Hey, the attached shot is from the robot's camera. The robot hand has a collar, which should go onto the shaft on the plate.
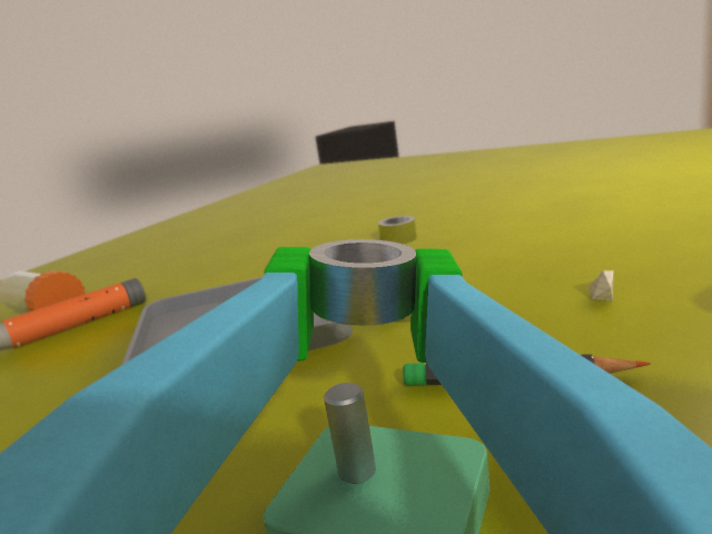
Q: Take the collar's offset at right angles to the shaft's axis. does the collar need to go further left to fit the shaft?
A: yes
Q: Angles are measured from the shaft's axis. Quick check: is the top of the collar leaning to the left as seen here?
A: No.
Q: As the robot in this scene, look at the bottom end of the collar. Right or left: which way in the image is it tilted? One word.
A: left
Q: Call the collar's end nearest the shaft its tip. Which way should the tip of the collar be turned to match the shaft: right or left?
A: Right
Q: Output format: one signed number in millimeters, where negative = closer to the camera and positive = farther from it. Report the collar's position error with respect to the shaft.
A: 12.2
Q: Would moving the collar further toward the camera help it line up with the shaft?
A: Yes
